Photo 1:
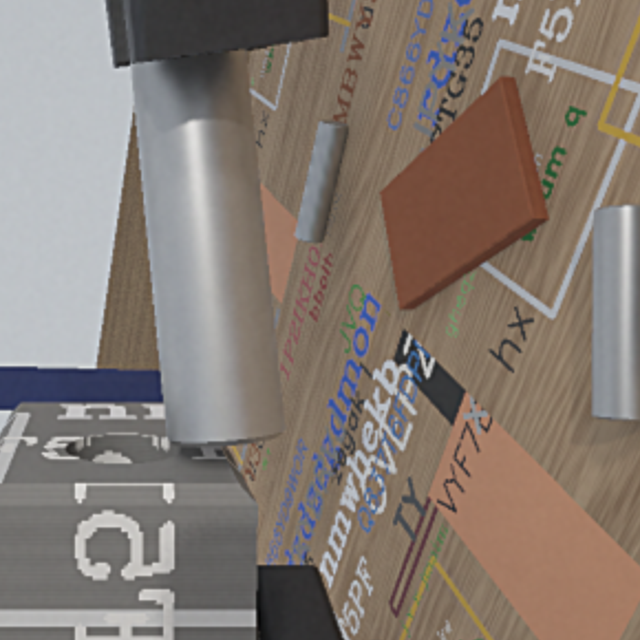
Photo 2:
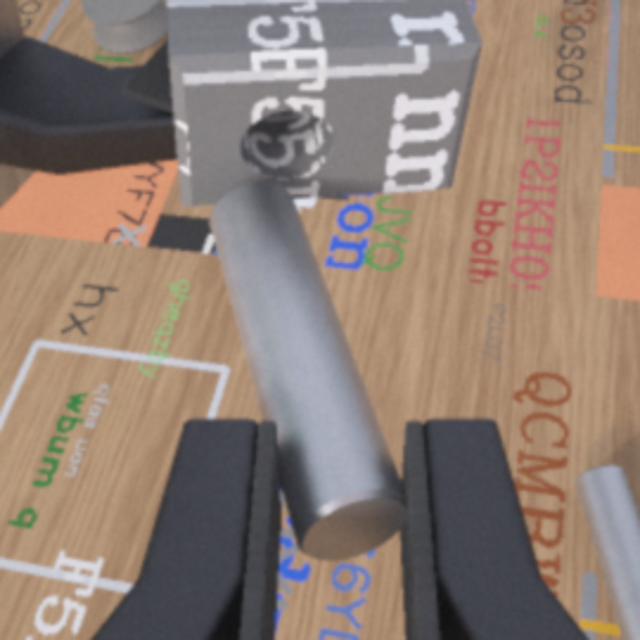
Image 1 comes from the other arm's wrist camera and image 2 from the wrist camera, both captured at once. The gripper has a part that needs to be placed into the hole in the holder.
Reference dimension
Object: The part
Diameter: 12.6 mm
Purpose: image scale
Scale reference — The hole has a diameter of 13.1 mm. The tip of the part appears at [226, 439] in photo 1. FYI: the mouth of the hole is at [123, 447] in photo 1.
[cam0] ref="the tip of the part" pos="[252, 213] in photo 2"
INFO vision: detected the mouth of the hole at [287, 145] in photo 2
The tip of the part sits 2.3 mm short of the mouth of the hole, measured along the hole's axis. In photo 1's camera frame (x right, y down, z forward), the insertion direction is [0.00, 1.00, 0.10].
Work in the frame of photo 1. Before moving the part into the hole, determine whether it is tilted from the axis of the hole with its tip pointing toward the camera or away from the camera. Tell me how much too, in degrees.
7.3° toward
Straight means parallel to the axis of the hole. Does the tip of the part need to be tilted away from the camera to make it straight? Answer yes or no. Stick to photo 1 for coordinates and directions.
yes
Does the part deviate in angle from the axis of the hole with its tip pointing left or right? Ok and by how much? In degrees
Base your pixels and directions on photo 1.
6.1° right
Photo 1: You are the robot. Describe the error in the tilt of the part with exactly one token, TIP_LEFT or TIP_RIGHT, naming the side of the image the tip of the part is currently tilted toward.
TIP_RIGHT
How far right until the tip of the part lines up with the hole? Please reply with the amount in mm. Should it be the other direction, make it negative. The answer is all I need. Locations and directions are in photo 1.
-11.3
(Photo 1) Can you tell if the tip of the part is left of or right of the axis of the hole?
right
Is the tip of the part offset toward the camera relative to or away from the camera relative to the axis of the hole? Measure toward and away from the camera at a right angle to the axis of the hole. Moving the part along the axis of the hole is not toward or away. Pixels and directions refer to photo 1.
toward
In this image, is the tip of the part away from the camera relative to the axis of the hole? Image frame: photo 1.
no
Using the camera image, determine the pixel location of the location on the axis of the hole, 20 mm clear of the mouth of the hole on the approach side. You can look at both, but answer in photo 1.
[123, 269]
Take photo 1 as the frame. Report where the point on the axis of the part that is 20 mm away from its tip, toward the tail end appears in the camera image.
[207, 252]
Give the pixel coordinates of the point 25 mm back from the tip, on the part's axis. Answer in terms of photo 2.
[295, 346]
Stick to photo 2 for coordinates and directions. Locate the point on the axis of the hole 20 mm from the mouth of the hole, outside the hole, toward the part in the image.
[305, 258]
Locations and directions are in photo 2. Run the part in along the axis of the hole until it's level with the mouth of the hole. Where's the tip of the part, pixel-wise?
[251, 201]
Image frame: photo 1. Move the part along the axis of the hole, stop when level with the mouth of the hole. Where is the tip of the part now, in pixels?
[226, 460]
